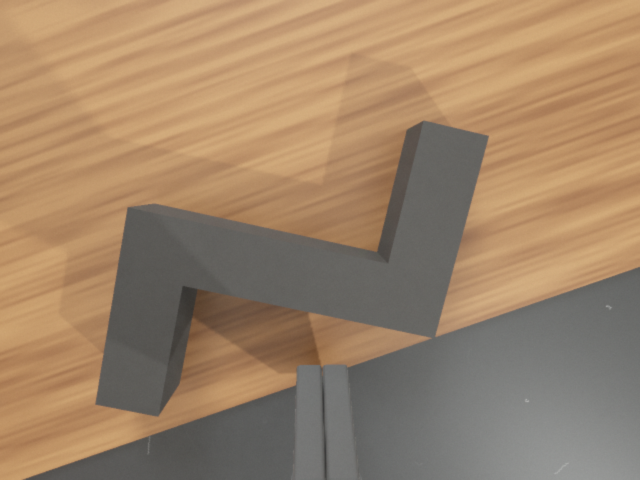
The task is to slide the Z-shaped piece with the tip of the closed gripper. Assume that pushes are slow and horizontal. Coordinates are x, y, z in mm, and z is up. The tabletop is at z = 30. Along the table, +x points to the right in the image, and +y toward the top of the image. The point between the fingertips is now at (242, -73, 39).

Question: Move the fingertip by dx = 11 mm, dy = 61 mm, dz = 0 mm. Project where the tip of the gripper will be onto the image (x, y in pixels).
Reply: (370, 142)

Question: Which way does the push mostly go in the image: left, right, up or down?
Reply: up

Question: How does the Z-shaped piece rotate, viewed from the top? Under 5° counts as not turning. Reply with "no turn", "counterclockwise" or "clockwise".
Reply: counterclockwise
